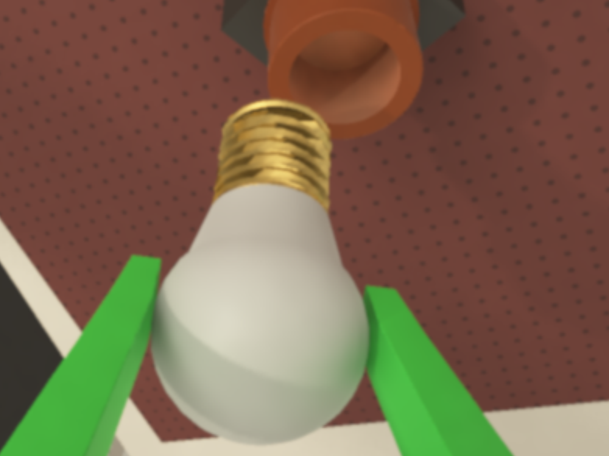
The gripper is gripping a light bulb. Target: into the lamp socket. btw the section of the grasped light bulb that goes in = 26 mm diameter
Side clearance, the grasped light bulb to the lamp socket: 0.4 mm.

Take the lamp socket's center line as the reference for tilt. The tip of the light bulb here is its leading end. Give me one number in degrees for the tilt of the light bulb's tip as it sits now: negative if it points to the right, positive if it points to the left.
-3°

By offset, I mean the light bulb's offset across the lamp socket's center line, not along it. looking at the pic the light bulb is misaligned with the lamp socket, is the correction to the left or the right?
to the right

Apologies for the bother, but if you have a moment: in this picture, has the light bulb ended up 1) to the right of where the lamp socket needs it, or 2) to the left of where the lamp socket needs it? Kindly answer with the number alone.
2

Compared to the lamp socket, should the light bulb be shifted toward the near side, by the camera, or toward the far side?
Toward the near side, 3 mm.

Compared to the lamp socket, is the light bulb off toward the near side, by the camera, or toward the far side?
Toward the far side, 3 mm.

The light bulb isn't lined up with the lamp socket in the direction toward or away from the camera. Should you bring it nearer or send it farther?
Nearer

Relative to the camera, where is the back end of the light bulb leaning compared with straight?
Away from the camera
